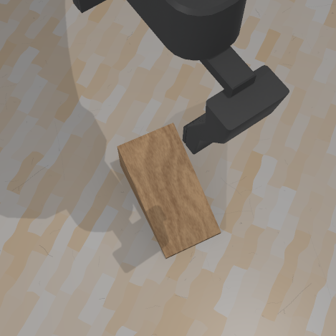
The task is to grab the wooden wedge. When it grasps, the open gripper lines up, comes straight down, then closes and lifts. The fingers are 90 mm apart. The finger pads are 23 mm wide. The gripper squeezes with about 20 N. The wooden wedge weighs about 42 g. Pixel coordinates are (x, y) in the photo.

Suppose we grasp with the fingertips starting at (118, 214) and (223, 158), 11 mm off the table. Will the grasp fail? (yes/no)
no
